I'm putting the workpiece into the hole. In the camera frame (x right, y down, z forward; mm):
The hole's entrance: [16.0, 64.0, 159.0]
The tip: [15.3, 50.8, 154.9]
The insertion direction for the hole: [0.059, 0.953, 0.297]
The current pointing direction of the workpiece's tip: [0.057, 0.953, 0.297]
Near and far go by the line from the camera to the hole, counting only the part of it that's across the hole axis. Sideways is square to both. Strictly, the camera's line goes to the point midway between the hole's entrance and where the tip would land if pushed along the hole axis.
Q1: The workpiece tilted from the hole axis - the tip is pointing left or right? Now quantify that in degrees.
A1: 0°

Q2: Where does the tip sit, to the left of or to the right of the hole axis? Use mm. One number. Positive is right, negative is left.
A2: 0

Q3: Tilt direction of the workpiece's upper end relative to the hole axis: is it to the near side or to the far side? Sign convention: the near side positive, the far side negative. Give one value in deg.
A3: 0

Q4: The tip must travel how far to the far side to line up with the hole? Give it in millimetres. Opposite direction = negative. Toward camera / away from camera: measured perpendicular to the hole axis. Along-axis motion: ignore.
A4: 0
